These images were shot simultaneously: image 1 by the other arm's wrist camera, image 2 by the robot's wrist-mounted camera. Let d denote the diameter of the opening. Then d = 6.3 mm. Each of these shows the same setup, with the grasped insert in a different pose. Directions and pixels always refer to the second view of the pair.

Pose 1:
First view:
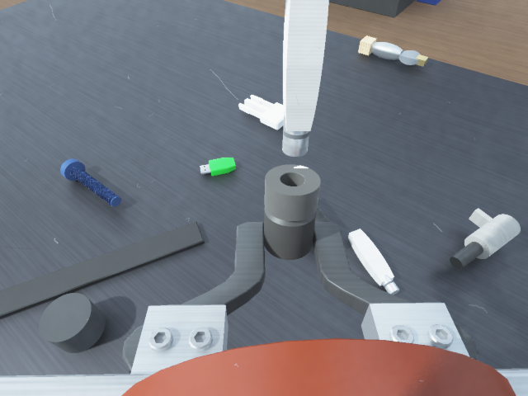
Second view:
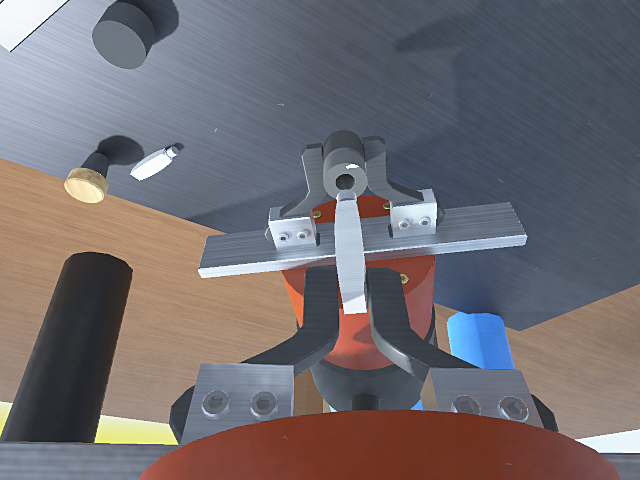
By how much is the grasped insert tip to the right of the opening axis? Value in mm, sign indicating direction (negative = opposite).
0.0

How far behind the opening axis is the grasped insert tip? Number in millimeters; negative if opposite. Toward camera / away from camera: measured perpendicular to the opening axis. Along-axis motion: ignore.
0.0
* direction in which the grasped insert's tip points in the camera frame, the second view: [0.01, -0.66, 0.75]

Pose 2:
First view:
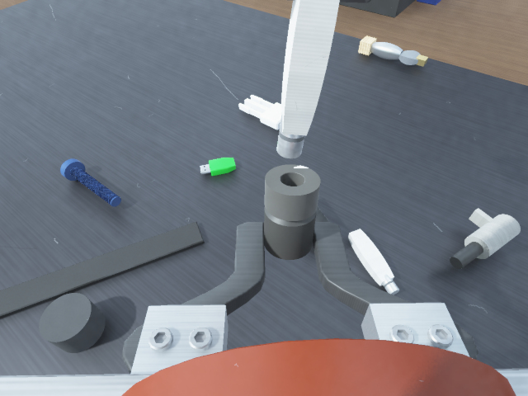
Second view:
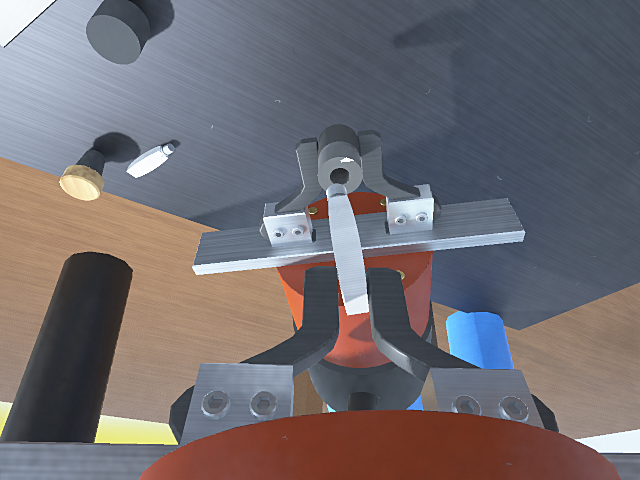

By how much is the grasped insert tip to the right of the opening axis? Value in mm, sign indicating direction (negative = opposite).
-1.4

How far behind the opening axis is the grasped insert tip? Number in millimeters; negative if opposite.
0.0
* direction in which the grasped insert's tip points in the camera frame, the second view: [-0.09, -0.71, 0.70]

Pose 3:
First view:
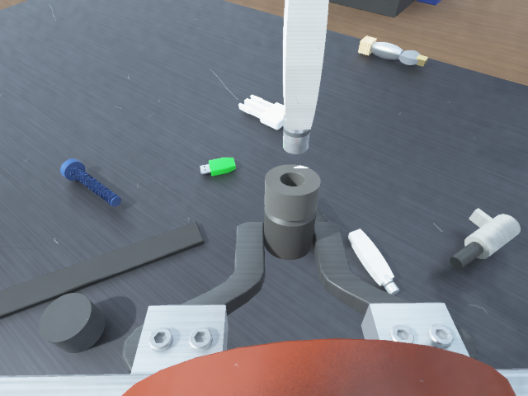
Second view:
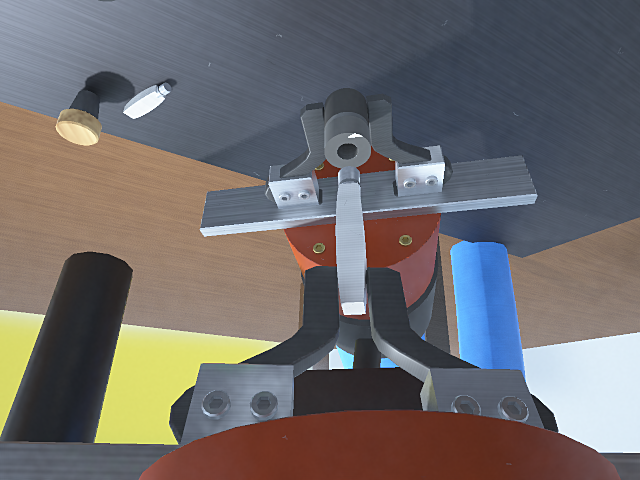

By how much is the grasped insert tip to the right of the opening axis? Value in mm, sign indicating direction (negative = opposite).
0.1
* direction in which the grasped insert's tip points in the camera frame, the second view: [0.01, -0.85, 0.53]
